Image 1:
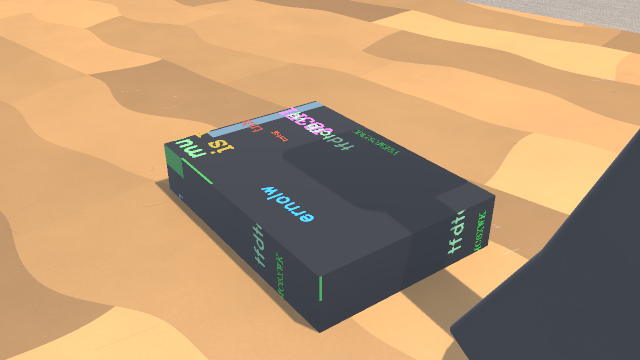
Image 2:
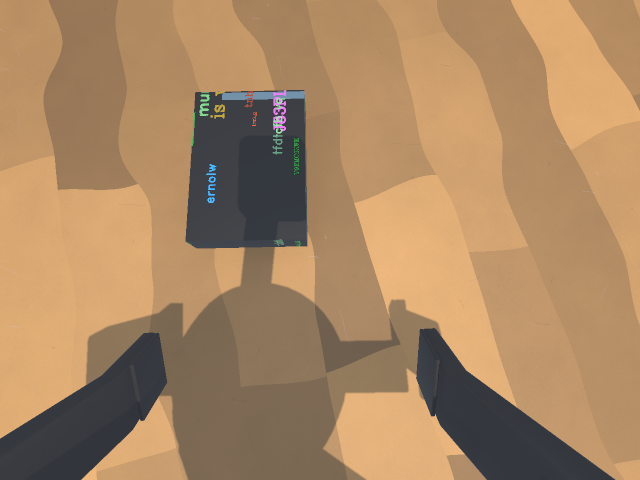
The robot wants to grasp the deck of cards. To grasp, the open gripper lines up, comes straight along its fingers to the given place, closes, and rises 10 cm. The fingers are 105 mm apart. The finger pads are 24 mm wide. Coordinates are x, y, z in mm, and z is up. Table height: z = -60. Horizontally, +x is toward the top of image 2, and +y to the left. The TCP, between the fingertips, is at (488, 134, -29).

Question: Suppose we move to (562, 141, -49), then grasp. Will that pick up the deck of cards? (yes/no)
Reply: yes

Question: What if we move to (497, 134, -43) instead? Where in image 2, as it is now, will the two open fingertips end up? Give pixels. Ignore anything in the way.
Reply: (177, 333) and (406, 329)

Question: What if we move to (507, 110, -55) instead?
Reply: (238, 312) and (449, 309)

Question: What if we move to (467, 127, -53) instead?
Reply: (197, 398) and (422, 394)
